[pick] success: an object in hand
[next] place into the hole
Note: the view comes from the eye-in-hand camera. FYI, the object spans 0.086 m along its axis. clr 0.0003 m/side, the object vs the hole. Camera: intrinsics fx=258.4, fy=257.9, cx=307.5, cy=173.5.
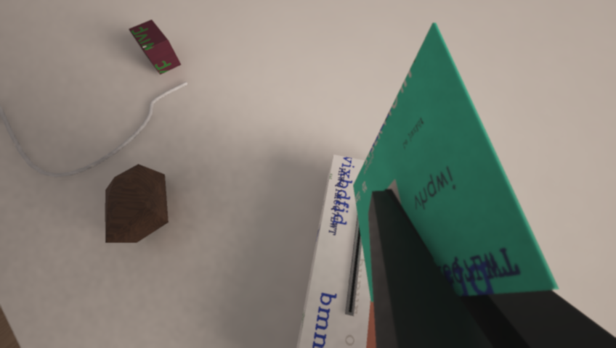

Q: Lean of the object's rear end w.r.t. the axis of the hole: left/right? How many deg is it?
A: Right, 1 degree
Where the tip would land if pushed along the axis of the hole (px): (352, 245)
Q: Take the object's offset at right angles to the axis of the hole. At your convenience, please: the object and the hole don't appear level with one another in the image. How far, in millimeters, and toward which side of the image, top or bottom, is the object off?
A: Toward the top, 5.9 mm
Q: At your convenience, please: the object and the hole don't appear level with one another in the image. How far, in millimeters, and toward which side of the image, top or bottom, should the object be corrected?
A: Toward the bottom, 5.9 mm
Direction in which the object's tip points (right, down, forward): [-0.05, 0.46, 0.89]
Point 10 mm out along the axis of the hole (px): (360, 254)
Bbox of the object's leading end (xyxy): [353, 187, 372, 298]
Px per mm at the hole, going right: 1.8
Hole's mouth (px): (356, 256)
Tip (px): (361, 237)
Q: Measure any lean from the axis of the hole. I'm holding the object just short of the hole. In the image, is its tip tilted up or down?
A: Down
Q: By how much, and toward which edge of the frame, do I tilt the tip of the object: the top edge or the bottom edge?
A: 3° toward the top edge
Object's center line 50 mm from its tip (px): (401, 197)
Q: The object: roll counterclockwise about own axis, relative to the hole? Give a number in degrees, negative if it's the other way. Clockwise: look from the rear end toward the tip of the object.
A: 15
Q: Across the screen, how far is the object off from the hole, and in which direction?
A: 2.1 mm to the left
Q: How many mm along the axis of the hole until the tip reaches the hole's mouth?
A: Can't tell exactly from nearly end-on: probably 21 to 37 mm. A look from the side would help.
